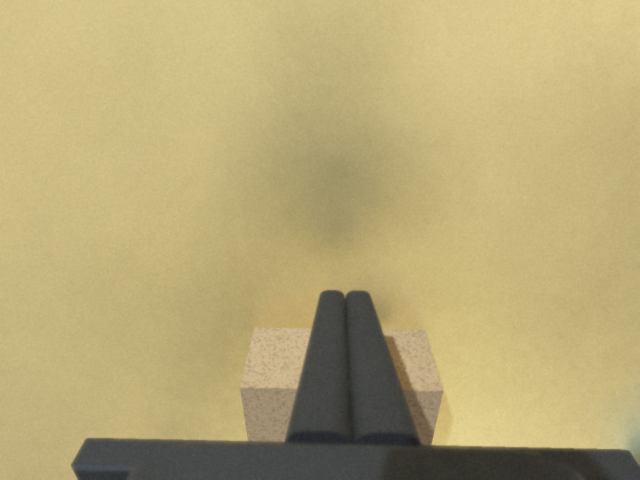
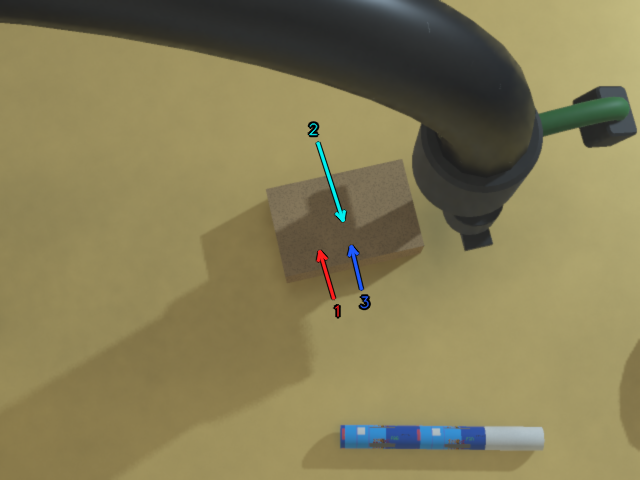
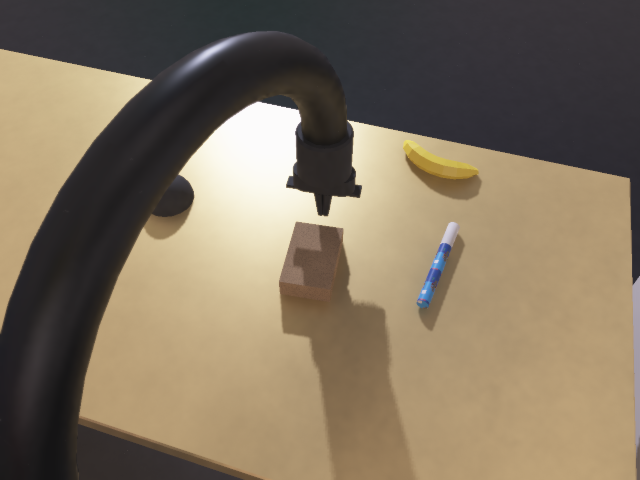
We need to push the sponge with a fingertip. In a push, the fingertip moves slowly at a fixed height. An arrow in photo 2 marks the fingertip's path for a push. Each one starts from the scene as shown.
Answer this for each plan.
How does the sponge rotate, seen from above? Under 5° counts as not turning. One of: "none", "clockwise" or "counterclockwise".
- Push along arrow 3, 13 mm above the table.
none
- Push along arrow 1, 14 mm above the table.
clockwise
